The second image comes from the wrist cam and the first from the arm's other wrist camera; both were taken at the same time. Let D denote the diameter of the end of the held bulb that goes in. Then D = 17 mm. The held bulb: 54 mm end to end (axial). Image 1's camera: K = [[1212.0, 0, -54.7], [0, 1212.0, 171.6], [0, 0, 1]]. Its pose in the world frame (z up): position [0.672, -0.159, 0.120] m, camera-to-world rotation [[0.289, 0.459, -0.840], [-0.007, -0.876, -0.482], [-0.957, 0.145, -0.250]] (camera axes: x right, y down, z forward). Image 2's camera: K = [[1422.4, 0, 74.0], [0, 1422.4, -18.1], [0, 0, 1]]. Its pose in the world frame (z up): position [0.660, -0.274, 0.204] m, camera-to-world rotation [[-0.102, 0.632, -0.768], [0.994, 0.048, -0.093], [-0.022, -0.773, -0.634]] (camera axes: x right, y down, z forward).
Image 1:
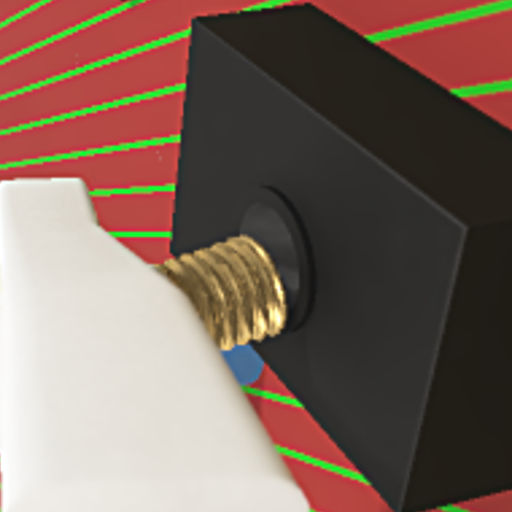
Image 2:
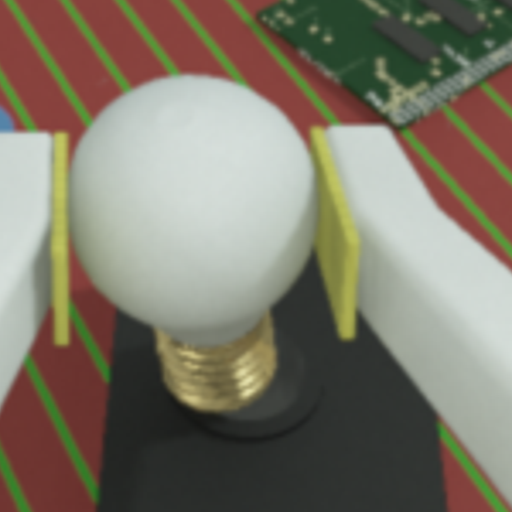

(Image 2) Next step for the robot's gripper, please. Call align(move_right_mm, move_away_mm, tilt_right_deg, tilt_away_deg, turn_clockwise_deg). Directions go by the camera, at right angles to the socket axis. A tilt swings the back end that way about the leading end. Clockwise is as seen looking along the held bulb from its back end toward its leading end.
align(3.6, 1.1, 8, 2, 0)
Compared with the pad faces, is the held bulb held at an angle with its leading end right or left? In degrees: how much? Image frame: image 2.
8.3° right
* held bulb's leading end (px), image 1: [261, 283]
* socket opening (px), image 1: [267, 259]
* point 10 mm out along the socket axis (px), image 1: [211, 270]
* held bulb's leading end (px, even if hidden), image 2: [219, 365]
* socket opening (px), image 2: [244, 366]
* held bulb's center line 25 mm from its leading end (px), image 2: [201, 259]
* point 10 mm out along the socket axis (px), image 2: [247, 325]
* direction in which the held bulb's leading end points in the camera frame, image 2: [0.17, 0.75, 0.64]
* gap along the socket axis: 1 mm
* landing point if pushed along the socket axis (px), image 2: [219, 370]
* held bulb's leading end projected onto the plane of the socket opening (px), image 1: [268, 282]
